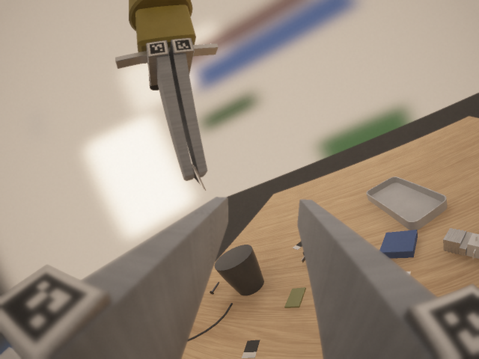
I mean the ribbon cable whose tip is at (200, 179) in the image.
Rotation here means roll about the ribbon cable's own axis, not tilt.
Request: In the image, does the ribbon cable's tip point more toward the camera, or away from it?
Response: toward
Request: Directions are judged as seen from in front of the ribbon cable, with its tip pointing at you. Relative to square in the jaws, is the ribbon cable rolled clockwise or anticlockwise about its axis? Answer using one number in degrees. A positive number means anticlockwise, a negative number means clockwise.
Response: 13
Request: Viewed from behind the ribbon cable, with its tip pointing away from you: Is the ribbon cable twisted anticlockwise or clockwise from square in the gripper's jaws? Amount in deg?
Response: 13 degrees clockwise
